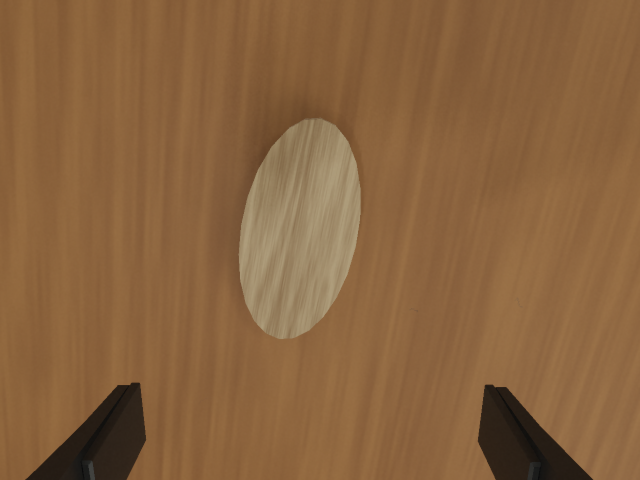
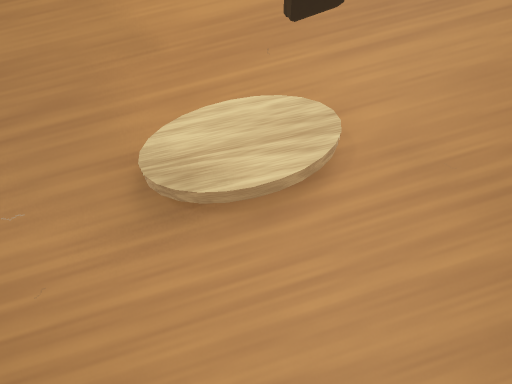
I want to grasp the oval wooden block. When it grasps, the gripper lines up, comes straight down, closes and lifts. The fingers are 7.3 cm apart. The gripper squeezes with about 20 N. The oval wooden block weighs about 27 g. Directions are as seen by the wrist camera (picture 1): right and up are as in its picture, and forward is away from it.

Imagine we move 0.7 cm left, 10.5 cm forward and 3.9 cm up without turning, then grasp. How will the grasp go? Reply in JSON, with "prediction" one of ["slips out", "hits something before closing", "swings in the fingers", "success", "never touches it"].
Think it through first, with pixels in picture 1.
Open fingertips: (215, 236) and (383, 237)
Their height above the table: 0.5 cm
Way in: clear.
The fingers overlap it by 0.8 cm from their tips.
Width at the pads: 4.9 cm
Once gripped, the pads press on it head-on.
Weight: about 27 g
Center of mass: (299, 232), 0.3 cm horizontally from the middle of where it's gripped
The pads can hold that.
Answer: {"prediction": "success"}
